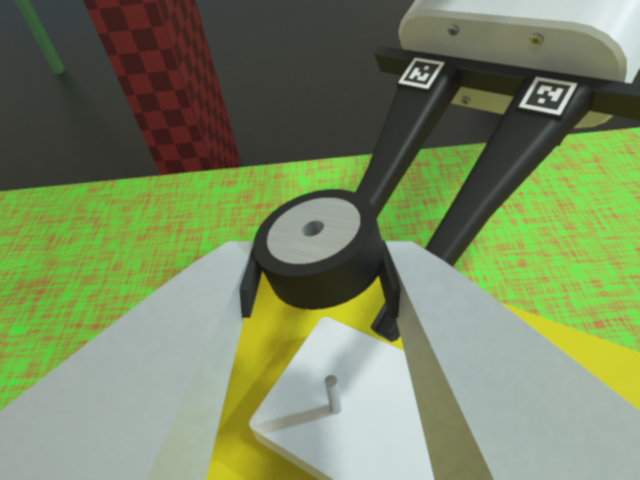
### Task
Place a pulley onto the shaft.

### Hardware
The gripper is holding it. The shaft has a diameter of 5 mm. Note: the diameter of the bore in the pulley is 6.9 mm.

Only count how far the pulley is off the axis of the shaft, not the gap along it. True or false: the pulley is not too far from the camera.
False

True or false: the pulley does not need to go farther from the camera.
True

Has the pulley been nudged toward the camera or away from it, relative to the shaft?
Away from it

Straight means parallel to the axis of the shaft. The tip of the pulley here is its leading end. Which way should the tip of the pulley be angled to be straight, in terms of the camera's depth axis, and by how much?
Away from the camera, 5°

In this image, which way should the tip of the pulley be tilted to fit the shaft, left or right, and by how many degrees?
Left, 10 degrees

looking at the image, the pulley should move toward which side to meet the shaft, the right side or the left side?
the left side

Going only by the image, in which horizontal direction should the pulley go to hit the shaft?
Leftward
